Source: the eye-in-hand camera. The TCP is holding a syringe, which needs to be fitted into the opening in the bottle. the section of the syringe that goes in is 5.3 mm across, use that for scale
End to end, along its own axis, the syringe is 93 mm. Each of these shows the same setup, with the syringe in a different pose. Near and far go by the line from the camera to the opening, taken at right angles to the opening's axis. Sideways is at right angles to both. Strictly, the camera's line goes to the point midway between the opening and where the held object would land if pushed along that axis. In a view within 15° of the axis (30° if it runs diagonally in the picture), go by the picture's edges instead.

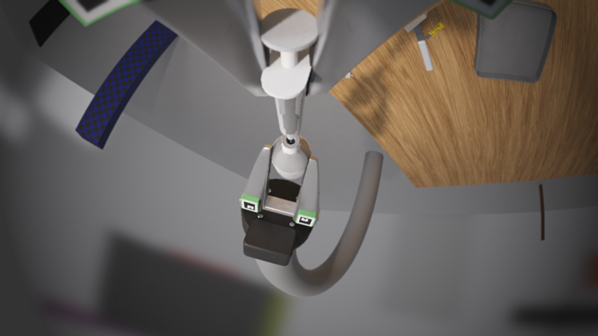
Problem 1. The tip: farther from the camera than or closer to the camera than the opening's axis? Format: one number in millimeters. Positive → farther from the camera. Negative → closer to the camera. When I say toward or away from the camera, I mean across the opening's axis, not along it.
0.0

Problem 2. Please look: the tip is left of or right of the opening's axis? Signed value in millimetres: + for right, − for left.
0.0
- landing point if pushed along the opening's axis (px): (290, 139)

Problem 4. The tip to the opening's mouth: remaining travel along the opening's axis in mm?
Can't tell exactly at this size: probably 0 to 15 mm. A closer look would settle it.

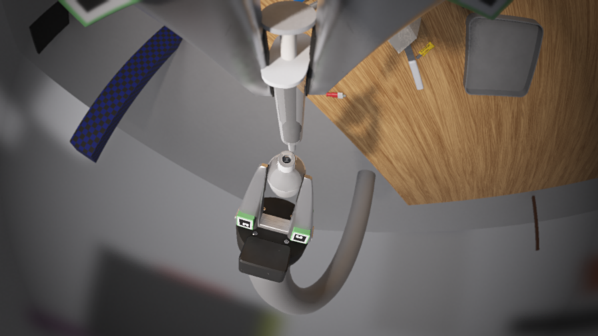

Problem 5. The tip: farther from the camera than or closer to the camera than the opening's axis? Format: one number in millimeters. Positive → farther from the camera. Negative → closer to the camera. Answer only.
2.0

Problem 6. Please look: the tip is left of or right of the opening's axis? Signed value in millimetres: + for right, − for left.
3.0
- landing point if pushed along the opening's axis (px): (291, 156)

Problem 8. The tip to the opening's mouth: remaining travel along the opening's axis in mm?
Can't tell exactly at this size: probably 9 to 25 mm. A closer look would settle it.

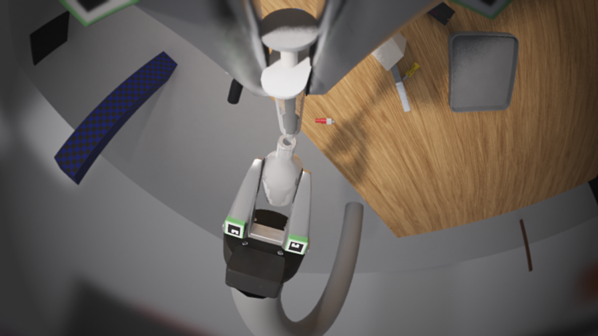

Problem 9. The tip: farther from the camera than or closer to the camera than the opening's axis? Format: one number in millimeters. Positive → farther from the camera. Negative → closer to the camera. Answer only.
0.3

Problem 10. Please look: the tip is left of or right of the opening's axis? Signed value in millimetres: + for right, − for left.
1.4
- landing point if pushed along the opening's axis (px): (289, 141)
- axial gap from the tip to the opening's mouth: 6.1 mm

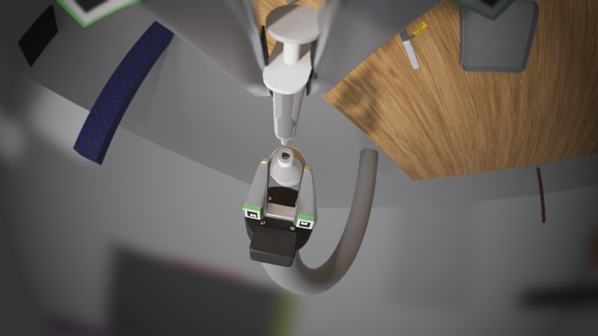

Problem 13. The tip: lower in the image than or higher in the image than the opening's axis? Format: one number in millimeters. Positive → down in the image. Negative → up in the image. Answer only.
-3.1

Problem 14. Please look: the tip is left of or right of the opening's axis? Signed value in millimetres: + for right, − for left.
0.2
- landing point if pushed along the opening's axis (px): (285, 151)

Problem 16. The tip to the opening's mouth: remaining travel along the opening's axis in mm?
Can't tell exactly from nearly end-on: probably 18 to 35 mm. A look from the side would help.

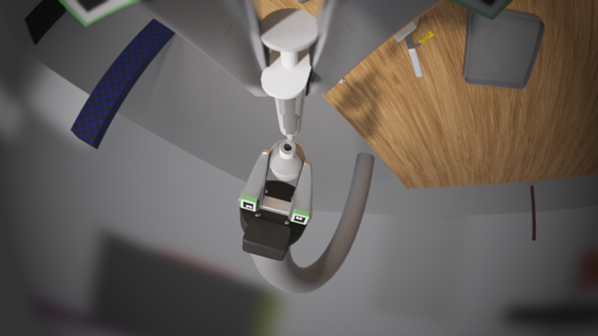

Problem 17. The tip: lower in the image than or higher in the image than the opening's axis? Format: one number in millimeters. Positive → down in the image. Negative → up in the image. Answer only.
-0.1

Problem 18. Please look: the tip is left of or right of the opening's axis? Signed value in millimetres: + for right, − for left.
1.3
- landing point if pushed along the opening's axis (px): (289, 146)

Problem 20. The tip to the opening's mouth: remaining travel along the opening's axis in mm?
Can't tell exactly from nearly end-on: probably 18 to 35 mm. A look from the side would help.

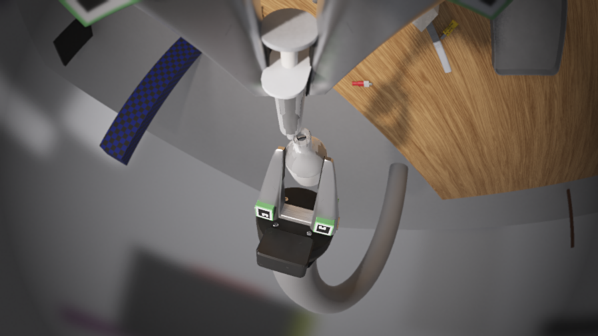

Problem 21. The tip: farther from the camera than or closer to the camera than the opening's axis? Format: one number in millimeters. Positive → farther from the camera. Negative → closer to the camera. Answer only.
1.8

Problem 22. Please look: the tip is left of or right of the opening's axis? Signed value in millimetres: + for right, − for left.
-6.3
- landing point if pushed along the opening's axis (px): (290, 136)
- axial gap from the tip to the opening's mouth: 0.5 mm

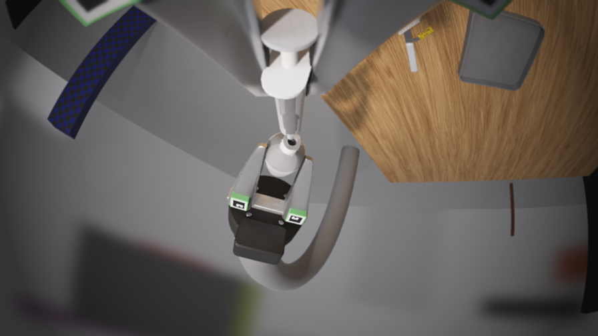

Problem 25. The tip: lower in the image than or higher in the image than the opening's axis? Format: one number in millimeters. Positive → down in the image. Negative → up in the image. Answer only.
-1.9

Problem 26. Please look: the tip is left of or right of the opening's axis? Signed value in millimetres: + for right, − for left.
-1.7
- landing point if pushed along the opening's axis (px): (289, 138)

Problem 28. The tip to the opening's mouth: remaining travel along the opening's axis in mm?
Can't tell exactly from nearly end-on: probably 0 to 11 mm. A look from the side would help.

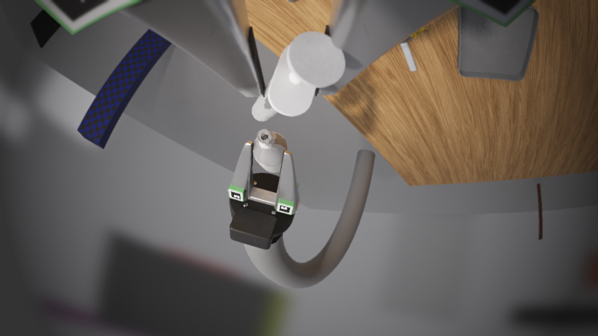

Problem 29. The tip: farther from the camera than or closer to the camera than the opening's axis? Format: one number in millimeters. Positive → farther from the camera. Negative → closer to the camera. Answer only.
1.6

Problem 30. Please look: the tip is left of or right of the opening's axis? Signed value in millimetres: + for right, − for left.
0.9
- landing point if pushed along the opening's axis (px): (264, 133)

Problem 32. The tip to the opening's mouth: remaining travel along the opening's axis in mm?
Can't tell exactly at this size: probably 29 to 47 mm. A closer look would settle it.
